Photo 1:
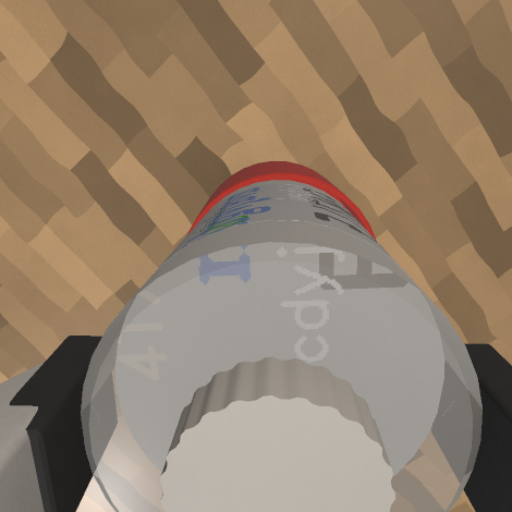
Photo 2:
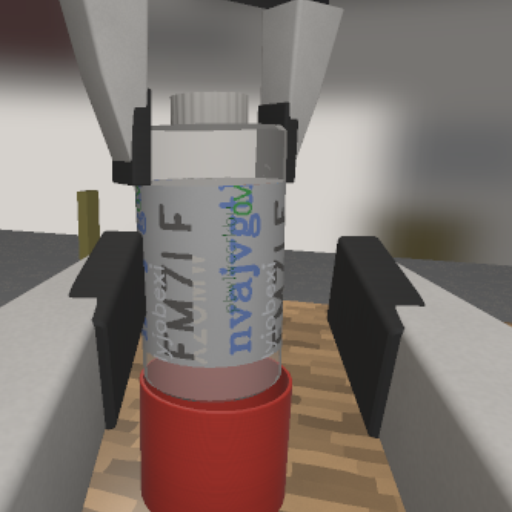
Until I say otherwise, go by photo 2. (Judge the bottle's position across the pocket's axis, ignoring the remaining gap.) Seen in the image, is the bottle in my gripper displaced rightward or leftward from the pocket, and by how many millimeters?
Leftward, 1.6 mm

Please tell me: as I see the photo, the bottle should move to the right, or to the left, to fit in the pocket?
To the right

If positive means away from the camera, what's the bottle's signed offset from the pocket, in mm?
+0.8 mm

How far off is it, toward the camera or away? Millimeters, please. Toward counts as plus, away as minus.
-0.8 mm

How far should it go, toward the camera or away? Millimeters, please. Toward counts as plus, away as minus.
+0.8 mm

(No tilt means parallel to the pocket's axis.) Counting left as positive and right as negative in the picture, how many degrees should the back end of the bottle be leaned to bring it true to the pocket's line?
-2°

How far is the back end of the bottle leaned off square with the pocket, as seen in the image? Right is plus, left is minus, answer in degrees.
-2°

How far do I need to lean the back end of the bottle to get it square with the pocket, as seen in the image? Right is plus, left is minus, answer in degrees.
2°
